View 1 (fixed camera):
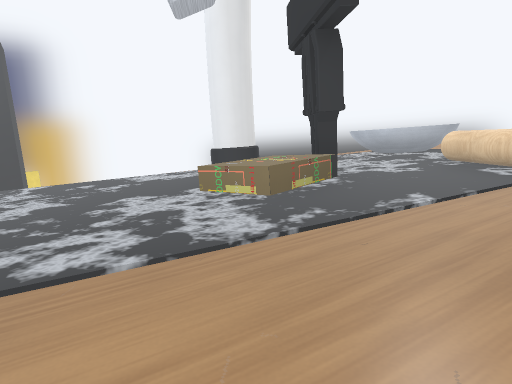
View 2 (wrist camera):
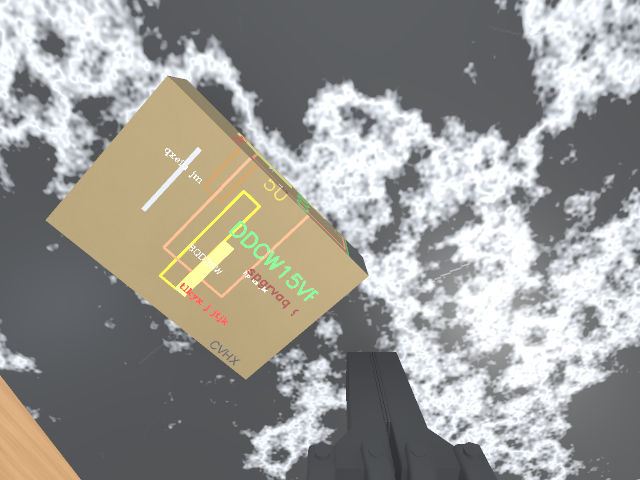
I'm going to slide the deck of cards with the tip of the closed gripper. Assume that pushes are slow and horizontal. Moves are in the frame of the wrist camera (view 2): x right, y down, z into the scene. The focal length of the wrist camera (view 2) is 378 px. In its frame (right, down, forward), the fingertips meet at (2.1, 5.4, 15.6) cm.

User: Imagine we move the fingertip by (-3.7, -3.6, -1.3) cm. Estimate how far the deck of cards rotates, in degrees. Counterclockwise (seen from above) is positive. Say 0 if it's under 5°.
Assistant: 0

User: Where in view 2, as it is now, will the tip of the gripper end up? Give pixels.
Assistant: (276, 287)
